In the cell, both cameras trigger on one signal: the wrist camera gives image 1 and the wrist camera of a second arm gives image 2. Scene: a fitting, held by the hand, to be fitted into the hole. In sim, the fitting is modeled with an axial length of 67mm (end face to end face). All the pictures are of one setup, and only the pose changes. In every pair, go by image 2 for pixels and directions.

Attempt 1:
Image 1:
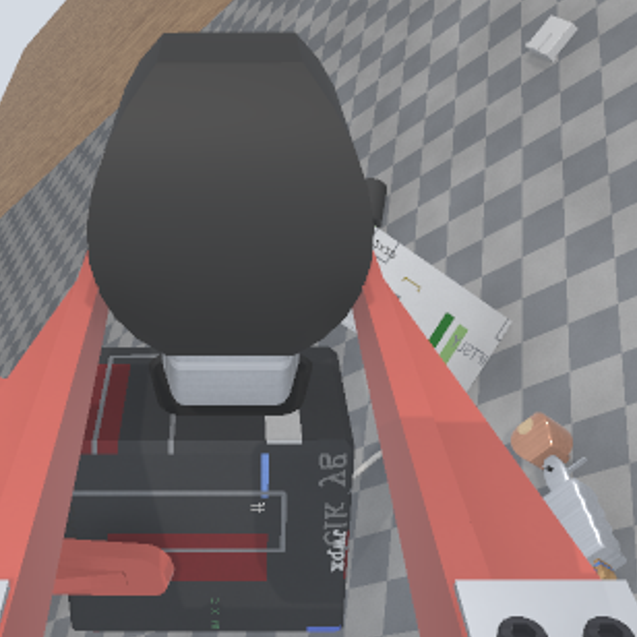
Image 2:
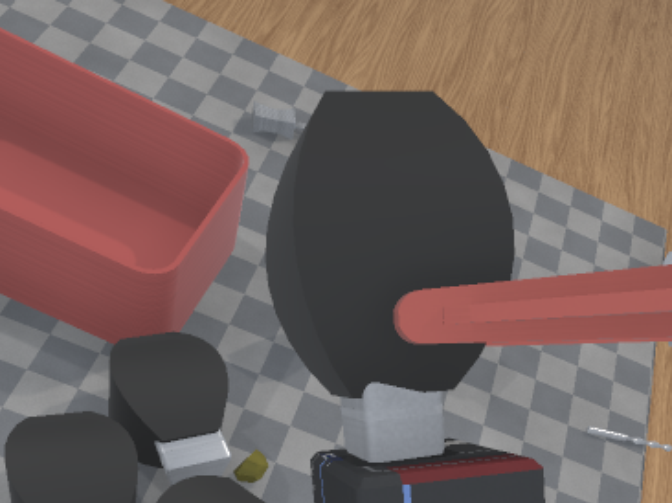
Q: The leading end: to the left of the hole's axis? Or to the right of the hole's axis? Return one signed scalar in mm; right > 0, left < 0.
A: 0.0
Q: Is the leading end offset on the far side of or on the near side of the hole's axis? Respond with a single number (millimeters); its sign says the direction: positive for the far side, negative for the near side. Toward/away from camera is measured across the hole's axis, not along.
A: 0.0
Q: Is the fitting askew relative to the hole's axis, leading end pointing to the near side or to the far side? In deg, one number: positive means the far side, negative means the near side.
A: 0
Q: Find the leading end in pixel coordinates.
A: (394, 453)

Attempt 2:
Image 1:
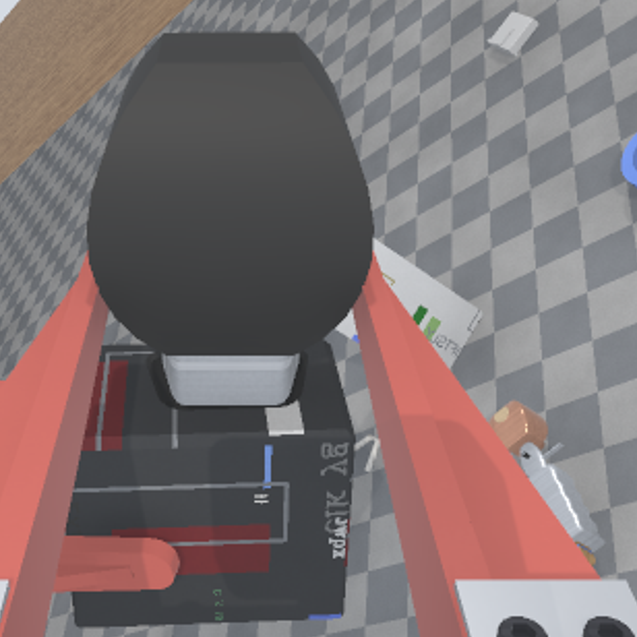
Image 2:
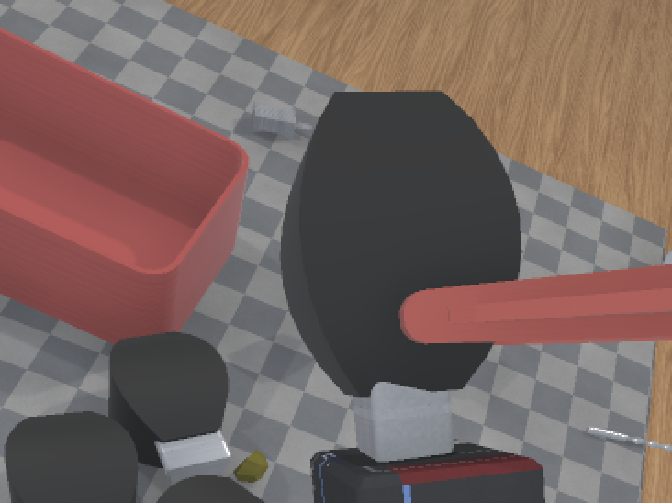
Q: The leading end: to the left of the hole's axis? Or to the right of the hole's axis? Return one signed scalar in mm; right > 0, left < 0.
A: 2.1
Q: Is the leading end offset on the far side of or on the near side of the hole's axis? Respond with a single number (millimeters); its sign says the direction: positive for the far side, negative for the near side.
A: 0.8
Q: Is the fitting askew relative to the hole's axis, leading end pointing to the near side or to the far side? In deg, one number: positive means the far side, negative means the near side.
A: 0
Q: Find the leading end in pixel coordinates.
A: (405, 451)

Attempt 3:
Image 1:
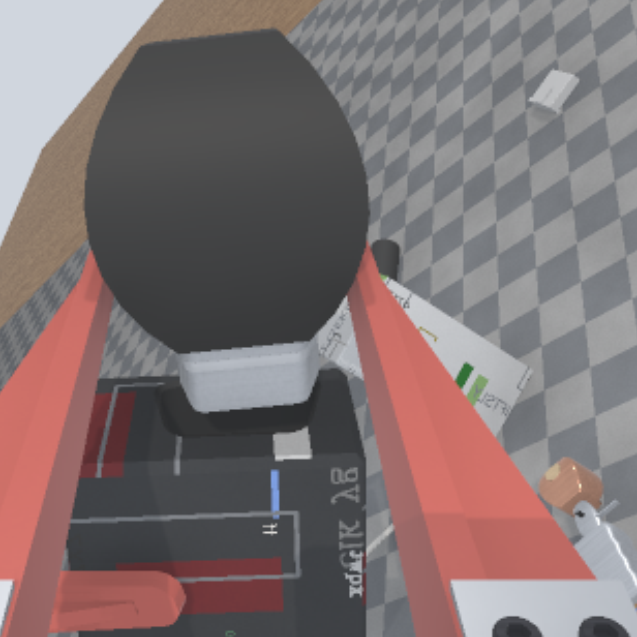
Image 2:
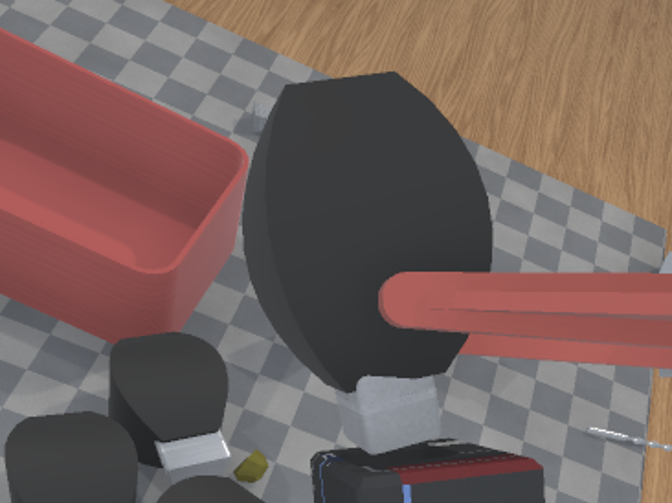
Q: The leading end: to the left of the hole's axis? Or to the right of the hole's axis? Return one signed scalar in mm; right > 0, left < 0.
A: 0.0
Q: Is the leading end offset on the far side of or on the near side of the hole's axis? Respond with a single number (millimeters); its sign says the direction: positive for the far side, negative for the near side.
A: 2.8
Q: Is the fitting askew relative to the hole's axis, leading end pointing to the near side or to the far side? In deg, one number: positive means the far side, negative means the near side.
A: 5
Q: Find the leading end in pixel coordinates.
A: (393, 437)

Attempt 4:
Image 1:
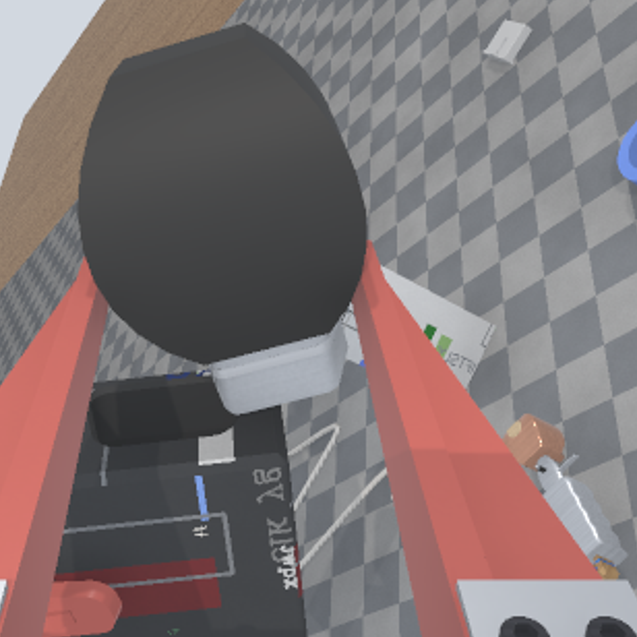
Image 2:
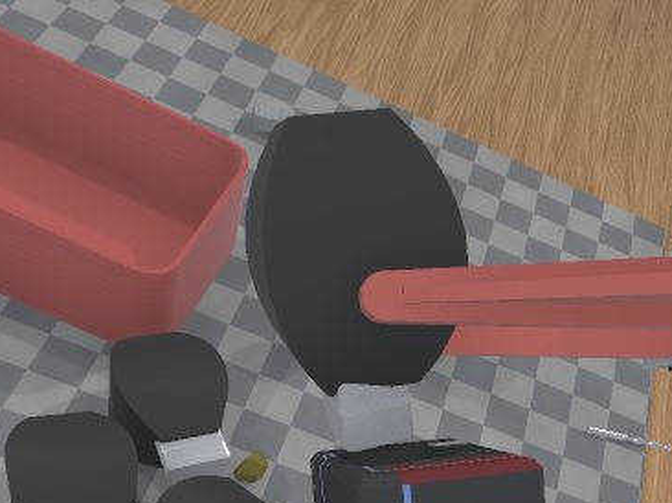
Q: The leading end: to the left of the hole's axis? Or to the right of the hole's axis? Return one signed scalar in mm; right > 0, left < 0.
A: -5.0
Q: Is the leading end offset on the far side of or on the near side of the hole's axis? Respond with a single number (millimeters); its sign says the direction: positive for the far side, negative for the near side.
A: 22.9
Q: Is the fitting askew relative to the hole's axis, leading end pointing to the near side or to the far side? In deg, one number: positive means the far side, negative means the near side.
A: 11
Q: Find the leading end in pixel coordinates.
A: (370, 432)
